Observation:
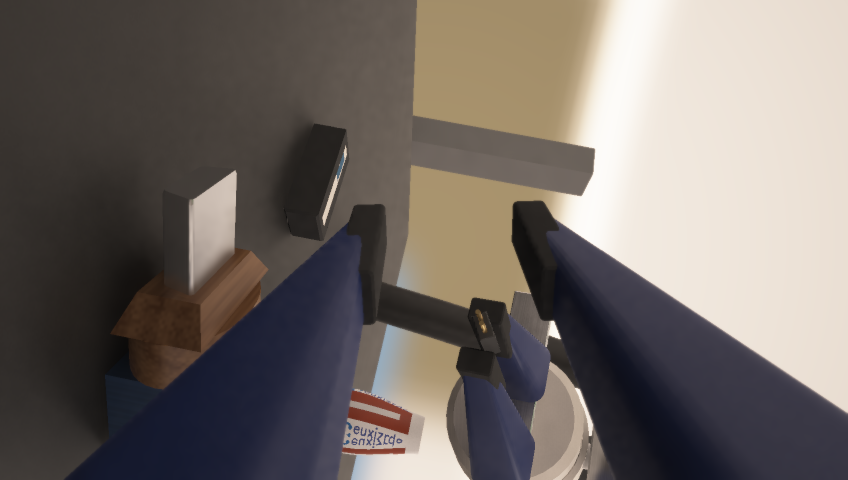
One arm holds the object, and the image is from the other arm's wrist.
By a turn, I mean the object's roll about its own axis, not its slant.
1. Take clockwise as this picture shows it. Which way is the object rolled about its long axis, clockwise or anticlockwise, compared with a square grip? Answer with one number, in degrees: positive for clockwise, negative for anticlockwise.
-30
